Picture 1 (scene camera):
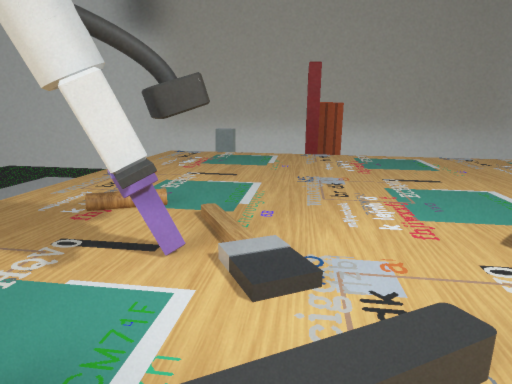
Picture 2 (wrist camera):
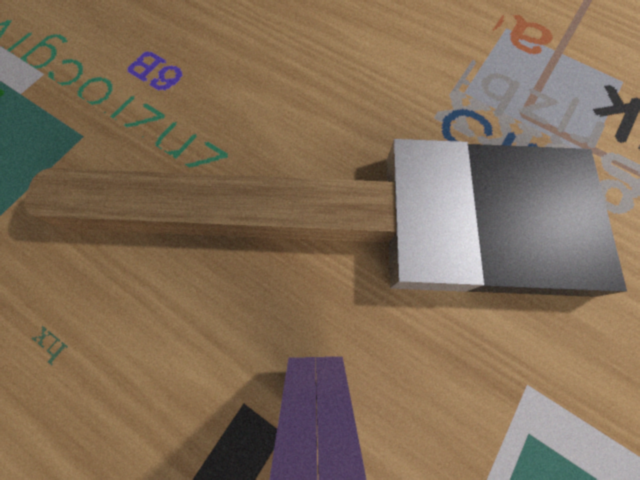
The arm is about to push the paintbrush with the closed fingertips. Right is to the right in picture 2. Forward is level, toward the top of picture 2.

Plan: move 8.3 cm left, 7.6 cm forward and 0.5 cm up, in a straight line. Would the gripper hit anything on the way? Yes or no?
Yes
